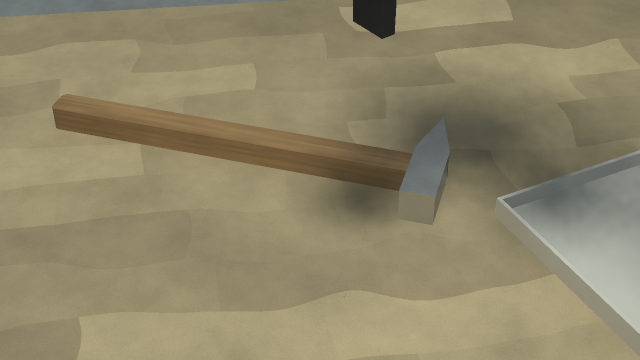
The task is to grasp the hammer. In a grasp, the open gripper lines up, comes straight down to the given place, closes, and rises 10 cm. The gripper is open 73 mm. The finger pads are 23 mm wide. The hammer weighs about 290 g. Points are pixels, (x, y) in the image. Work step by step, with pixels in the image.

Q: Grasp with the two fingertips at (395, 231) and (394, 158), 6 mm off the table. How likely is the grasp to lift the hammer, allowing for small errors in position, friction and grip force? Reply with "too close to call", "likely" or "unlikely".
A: Way in: clear.
The fingers overlap it by 16 mm from their tips.
Width at the pads: 51 mm
Once gripped, the pads press on it about 10° from head-on.
Weight: about 290 g
Center of mass: (393, 169), 10 mm horizontally from the middle of where it's gripped
The pads can hold that.
Answer: likely
